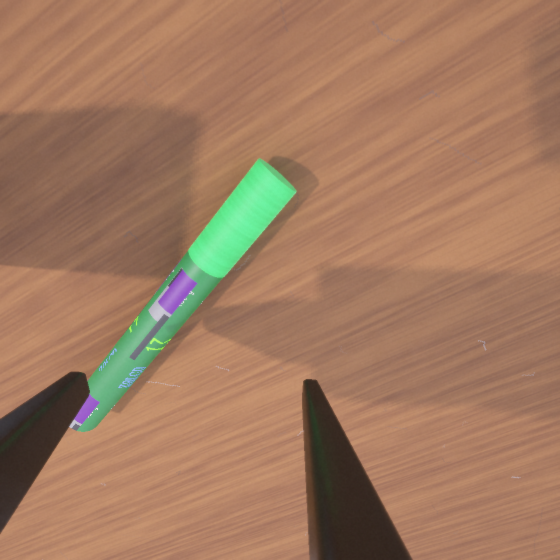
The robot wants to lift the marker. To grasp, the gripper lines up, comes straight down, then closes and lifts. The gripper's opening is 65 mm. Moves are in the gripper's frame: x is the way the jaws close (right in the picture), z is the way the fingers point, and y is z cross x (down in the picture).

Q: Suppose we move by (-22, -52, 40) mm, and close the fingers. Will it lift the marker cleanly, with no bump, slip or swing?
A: No

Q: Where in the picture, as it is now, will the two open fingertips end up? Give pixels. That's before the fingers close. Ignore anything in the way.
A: (55, 183) and (242, 189)

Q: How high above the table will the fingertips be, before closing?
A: 4 mm
